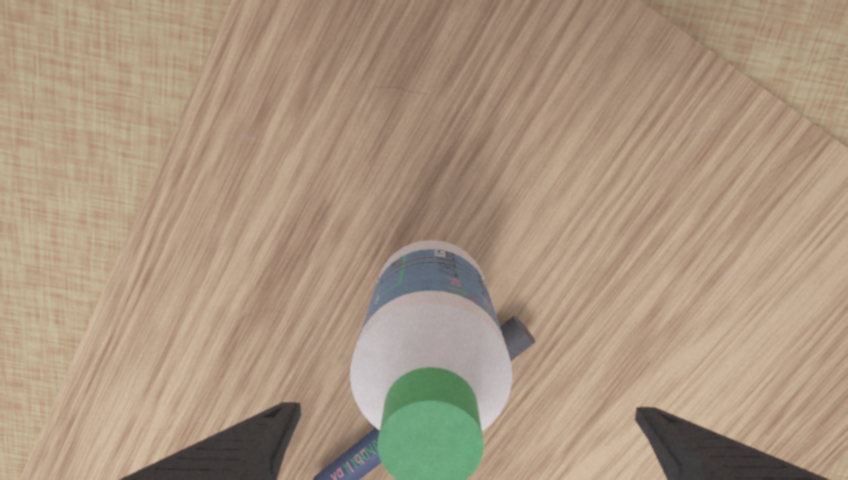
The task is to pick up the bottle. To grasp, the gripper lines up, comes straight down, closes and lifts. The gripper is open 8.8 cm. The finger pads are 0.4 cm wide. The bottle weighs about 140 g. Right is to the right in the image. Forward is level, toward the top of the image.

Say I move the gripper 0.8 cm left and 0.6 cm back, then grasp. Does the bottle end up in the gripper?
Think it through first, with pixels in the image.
Open fingertips: [272, 429] and [602, 434]
Their height above the table: 10.6 cm
Way in: clear.
The fingers overlap it by 0.3 cm from their tips.
Width at the pads: 2.7 cm
Once gripped, the pads press on it about 5° from head-on.
Weight: about 140 g
Center of mass: [431, 336], 0.3 cm horizontally from the middle of where it's gripped
The pads can hold that.
Answer: Yes
